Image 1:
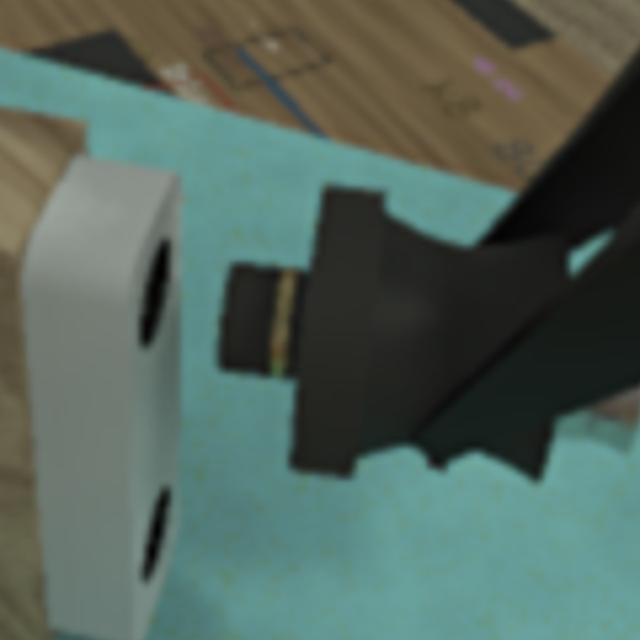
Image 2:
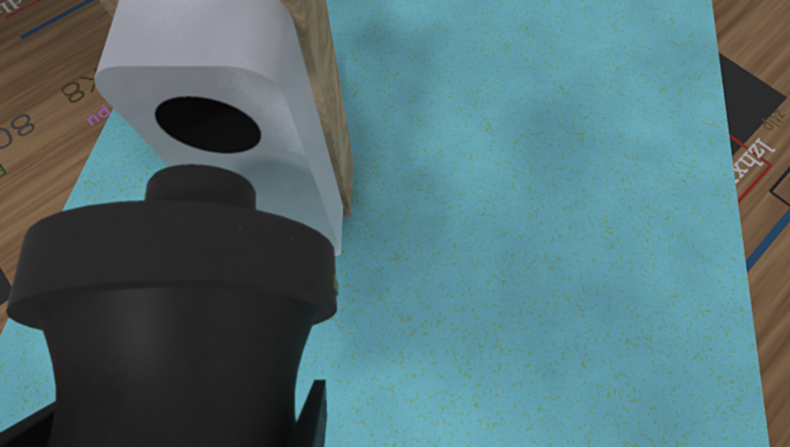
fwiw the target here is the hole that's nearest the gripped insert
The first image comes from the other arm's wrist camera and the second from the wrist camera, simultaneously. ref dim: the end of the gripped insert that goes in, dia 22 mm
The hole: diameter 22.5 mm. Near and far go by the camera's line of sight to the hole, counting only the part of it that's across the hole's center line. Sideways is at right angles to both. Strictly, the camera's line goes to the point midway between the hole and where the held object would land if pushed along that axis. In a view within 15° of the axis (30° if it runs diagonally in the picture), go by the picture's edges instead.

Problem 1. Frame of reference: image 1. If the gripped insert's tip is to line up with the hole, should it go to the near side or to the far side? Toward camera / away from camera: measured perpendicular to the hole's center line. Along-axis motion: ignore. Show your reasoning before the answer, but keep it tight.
Image 1: tip at [225, 315], hole at [155, 293]
Image 2: tip at [204, 188], hole at [210, 127]
Let g be the gap along the axis, d the offset away from image 1's camera, and s the offset downward in image 1
s ≈ 1.7 mm
In image 1 it looks 14.1 mm out along the axis: 0.98 g + 0.21 d = 14.1
In image 2 it looks 1.0 mm across the axis (right is positive): 0.95 d - 0.3 s = 1.0
Solving: g = 14.0 mm, d = 1.6 mm
Final answer: near side
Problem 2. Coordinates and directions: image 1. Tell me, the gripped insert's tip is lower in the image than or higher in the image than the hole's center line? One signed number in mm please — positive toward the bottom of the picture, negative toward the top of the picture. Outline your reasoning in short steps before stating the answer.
Tip at [225, 315], hole at [155, 293]
Gap along the axis ≈ 14.1 mm
Pushed straight in, it lands at [155, 302]
Its miss has a component of 8.5 px toward the bottom of the picture
Scale that way ≈ 5.12 px/mm
Offset = 8.5 / 5.12 = 1.7 mm
Final answer: +1.7
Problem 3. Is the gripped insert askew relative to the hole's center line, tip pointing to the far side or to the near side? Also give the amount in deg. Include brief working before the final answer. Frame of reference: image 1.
If it were straight, the gripped insert would be seen about 81° from end-on
It's seen about 84° from end-on
Its back end leans 84 - 81 = 3° to the far side, so its tip points to the near side
Final answer: 3° to the near side
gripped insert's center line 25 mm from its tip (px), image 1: [352, 331]
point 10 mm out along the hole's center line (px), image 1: [205, 303]
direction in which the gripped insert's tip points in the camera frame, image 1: [-0.99, -0.11, 0.11]
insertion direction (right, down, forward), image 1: [-0.97, -0.17, 0.17]
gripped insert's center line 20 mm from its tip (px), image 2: [196, 276]
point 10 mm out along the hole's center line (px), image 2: [202, 166]
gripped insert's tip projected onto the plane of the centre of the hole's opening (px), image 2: [214, 133]
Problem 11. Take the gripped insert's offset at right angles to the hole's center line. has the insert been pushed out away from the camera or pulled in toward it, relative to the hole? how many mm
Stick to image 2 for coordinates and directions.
pushed out away from the camera, 2.1 mm
